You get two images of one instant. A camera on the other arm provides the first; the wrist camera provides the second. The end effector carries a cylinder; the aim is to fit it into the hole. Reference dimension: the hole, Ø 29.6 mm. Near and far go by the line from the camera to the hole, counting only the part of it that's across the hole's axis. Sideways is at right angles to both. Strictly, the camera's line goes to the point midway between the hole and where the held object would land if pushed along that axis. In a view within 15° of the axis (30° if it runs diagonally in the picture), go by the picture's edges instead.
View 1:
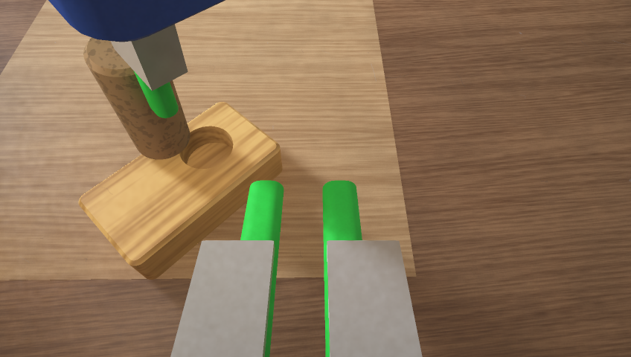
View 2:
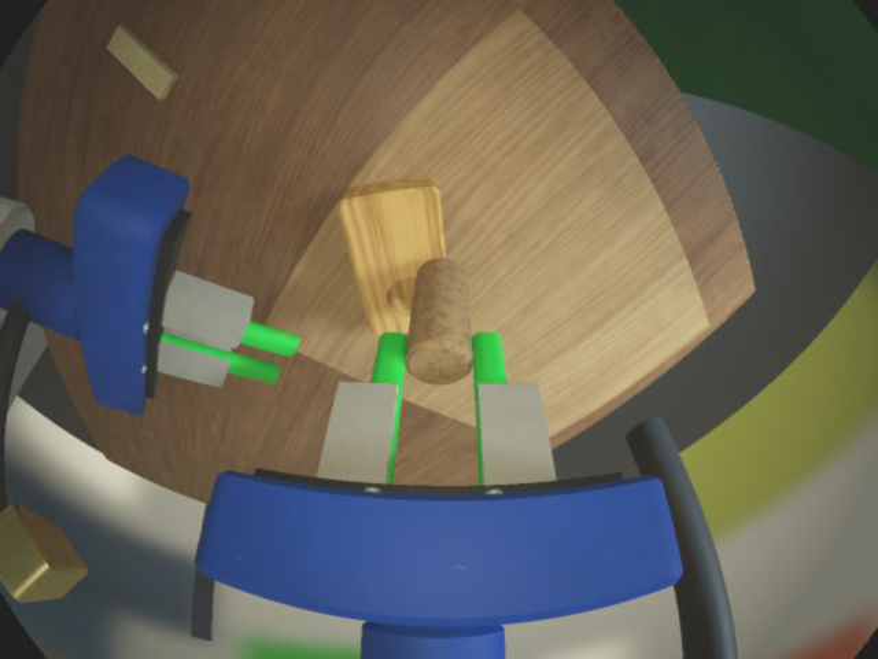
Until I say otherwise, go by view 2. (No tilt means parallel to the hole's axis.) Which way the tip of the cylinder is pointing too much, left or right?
It points too much to the right.
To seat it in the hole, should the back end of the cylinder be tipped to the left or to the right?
right
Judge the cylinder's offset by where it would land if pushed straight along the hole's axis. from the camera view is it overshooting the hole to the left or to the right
to the right
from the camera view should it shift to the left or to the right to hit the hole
to the left
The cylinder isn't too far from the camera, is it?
No, it isn't.
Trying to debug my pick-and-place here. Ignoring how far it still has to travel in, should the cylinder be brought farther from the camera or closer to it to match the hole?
Farther
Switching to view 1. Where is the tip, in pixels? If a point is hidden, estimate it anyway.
[163, 138]
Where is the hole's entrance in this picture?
[206, 146]
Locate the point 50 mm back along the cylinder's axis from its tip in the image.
[134, 74]
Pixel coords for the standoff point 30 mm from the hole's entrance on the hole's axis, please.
[191, 109]
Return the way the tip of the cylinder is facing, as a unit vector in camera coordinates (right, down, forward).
[-0.10, 0.47, 0.88]
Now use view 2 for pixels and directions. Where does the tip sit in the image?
[441, 277]
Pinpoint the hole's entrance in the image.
[411, 297]
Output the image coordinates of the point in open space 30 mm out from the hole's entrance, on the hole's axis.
[412, 331]
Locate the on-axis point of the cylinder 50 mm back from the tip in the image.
[439, 340]
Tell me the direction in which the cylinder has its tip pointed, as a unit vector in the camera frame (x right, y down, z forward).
[0.00, -0.69, 0.72]
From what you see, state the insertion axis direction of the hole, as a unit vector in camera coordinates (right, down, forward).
[-0.11, -0.68, 0.73]
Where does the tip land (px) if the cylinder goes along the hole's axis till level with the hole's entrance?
[441, 275]
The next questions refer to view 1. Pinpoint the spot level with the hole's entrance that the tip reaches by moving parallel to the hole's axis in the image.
[165, 141]
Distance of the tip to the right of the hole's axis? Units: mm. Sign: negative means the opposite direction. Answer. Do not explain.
-19
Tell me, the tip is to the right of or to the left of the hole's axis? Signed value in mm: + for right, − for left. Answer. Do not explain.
-19
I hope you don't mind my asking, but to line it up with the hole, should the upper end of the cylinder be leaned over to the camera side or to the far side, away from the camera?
Far side
